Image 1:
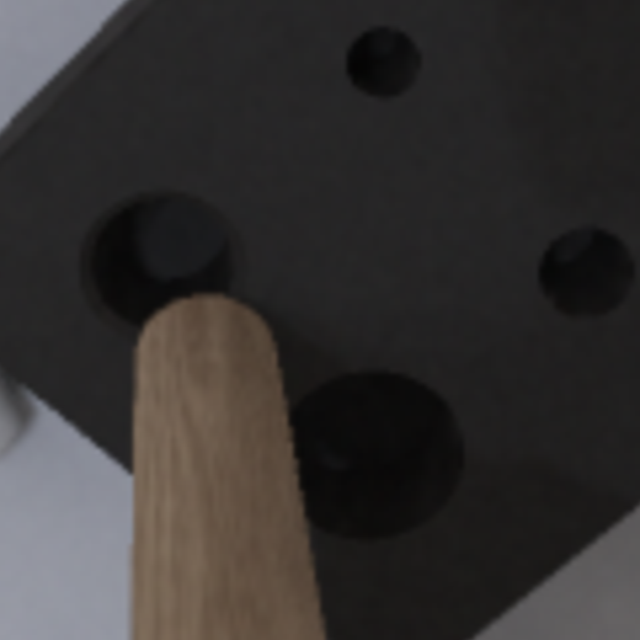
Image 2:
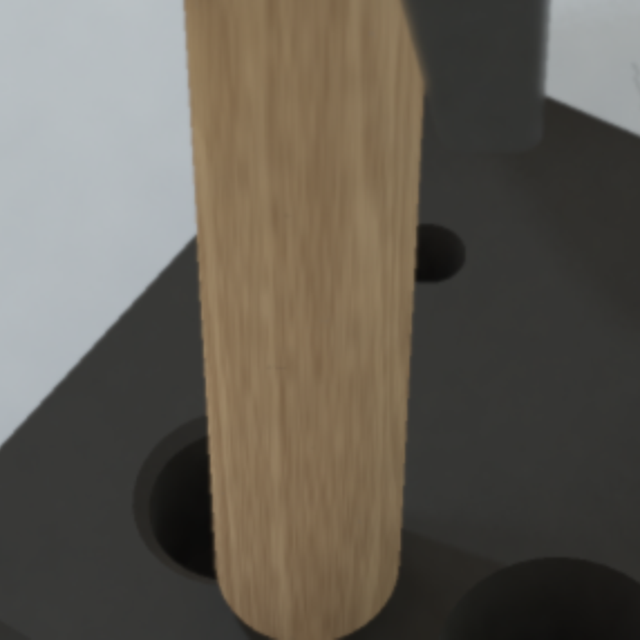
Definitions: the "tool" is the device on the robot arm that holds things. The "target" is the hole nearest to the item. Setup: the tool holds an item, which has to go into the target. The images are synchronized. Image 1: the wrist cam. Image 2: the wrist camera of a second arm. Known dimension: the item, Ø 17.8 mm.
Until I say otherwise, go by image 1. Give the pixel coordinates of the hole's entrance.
(162, 269)
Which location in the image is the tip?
(206, 360)
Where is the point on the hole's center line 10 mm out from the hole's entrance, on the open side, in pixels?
(162, 295)
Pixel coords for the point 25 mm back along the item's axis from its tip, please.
(212, 441)
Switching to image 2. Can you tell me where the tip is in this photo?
(308, 559)
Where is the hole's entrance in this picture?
(236, 494)
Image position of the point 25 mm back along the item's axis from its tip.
(307, 402)
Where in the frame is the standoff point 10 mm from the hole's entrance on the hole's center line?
(233, 435)
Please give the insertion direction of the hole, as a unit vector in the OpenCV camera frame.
[-0.03, 0.76, 0.65]
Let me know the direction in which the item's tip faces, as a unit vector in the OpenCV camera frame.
[-0.04, 0.76, 0.65]
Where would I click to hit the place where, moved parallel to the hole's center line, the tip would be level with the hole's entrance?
(308, 579)
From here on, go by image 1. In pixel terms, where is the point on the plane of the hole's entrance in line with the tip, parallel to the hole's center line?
(205, 350)
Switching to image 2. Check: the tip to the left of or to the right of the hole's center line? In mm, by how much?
6.8 mm right
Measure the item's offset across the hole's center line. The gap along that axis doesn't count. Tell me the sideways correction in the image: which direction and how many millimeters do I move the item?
Left, 6.8 mm
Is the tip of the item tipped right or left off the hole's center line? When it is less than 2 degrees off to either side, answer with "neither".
neither
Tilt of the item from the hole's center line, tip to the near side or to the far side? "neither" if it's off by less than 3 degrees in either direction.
neither
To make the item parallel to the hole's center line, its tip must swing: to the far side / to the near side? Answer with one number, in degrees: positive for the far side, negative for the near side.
-0.1
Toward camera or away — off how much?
10.4 mm toward the camera.
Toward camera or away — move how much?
10.4 mm away from the camera.
